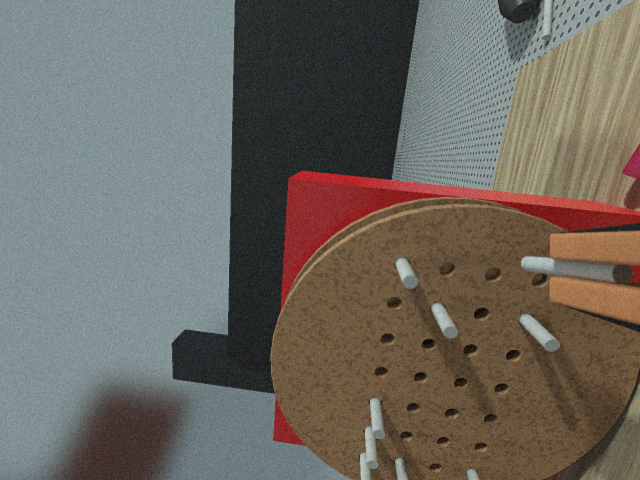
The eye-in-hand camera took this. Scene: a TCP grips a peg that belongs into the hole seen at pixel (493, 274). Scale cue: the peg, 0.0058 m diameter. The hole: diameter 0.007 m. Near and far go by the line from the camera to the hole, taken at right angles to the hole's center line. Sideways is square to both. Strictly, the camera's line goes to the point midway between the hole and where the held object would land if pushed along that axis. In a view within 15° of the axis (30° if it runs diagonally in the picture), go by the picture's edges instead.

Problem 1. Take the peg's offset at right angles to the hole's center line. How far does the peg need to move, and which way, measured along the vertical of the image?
12.0 mm toward the bottom
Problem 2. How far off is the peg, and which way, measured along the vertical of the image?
12.0 mm toward the top
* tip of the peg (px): (528, 263)
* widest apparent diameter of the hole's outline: 17 px
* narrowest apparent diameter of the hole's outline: 14 px
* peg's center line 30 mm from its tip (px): (601, 271)
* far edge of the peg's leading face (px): (534, 267)
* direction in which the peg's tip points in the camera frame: [-0.02, 0.00, 1.00]
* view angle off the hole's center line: 34°
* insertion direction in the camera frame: [0.09, -0.30, 0.95]
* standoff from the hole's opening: 11.3 mm
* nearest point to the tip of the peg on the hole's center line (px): (506, 286)
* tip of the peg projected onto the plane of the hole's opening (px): (513, 253)
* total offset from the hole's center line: 12.0 mm
